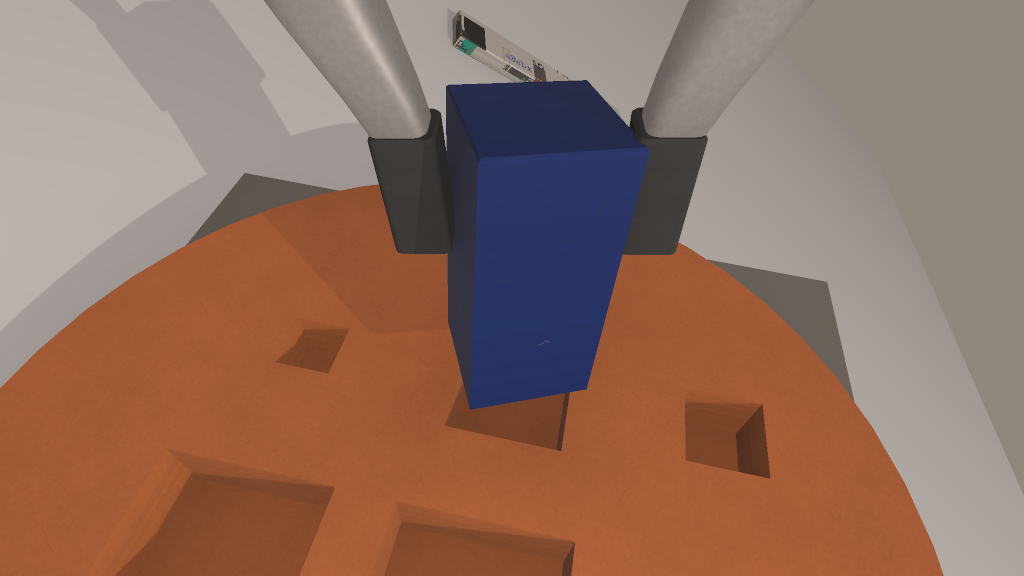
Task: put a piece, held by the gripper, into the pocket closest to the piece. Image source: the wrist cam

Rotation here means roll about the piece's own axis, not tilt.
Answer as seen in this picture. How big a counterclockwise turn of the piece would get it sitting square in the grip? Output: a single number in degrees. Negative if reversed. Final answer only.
-17
